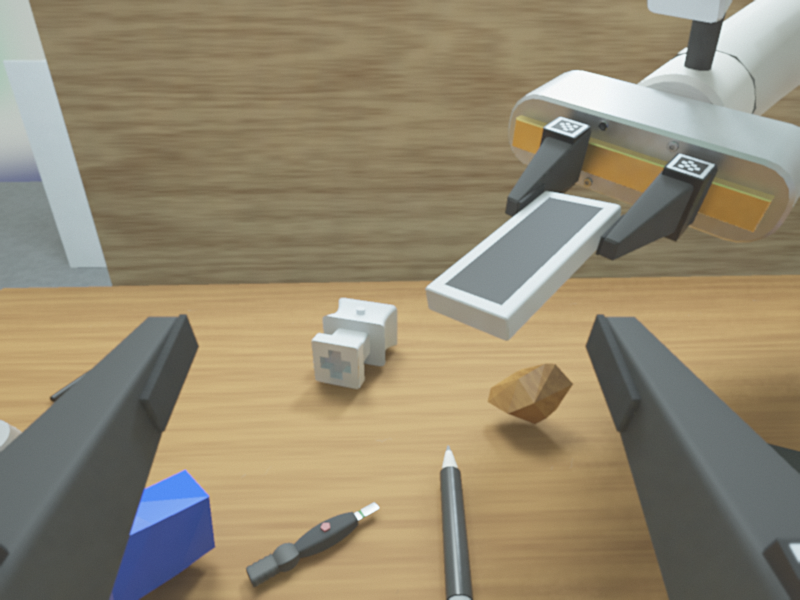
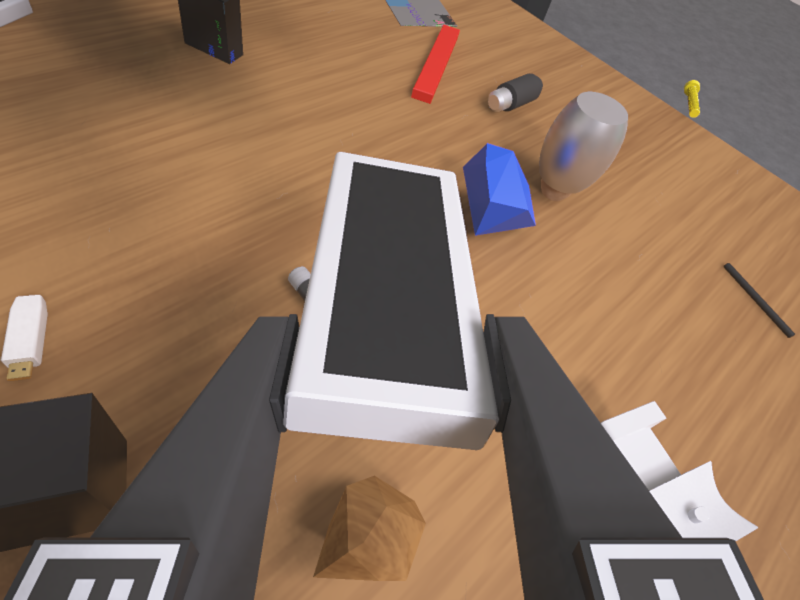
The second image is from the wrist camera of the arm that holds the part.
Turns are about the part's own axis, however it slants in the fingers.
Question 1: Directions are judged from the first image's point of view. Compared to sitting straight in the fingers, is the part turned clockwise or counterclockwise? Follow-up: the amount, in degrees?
Counterclockwise, 11°

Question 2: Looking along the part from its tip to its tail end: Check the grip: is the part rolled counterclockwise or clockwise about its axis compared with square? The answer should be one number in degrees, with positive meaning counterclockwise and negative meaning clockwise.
11

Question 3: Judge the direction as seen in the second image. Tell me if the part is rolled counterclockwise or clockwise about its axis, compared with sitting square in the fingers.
Clockwise

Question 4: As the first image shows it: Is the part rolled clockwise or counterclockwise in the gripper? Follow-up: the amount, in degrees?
Counterclockwise, 11°
